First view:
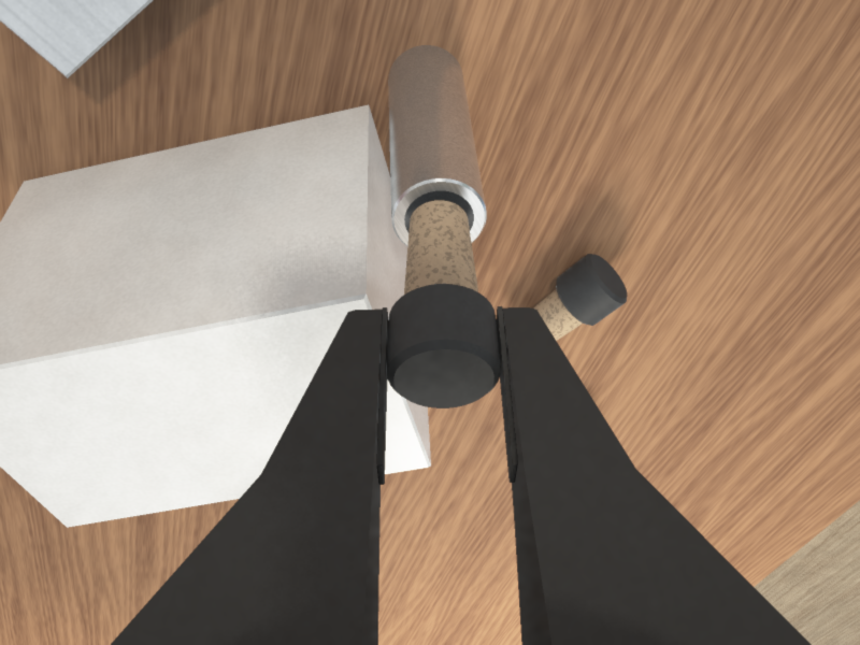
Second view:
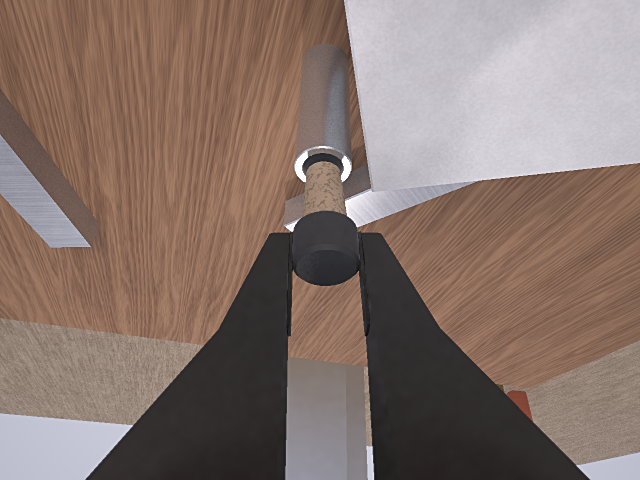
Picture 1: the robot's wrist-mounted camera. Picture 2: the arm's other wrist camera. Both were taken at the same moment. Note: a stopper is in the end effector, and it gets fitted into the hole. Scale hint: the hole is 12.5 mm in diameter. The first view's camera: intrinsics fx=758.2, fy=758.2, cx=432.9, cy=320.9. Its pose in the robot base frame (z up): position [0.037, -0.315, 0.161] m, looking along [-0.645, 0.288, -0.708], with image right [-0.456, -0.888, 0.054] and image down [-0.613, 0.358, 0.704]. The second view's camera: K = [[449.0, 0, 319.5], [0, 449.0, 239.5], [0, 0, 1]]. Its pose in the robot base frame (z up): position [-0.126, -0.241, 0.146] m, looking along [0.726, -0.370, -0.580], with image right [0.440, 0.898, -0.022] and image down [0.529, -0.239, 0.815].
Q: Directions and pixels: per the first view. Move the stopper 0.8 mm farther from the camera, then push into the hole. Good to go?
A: Not yet. Tilt the stopper's rear end 3° right and 5° closer to the camera, pivoting on its tip. Then make that move, and push it straight in.

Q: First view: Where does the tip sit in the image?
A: [438, 222]

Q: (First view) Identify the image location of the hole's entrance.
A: [439, 219]

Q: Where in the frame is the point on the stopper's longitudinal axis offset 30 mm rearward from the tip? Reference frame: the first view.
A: [443, 357]

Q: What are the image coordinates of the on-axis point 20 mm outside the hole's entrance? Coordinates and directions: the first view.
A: [446, 295]

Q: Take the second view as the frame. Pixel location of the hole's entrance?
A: [322, 168]

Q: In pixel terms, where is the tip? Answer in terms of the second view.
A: [323, 175]

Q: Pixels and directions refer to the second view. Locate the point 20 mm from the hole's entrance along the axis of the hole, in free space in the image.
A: [321, 222]

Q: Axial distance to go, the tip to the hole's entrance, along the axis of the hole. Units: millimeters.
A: 1.9 mm

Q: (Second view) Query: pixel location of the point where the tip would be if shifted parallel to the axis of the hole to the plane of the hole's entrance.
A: [323, 170]

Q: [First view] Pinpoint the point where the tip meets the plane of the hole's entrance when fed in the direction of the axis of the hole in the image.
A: [438, 216]

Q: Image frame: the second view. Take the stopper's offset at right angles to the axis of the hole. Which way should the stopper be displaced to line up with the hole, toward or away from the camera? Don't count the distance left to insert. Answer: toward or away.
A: toward

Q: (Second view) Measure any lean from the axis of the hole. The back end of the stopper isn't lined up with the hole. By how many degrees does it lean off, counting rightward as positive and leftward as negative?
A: +2°

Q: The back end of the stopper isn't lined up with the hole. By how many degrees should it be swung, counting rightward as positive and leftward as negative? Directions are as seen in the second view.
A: -2°
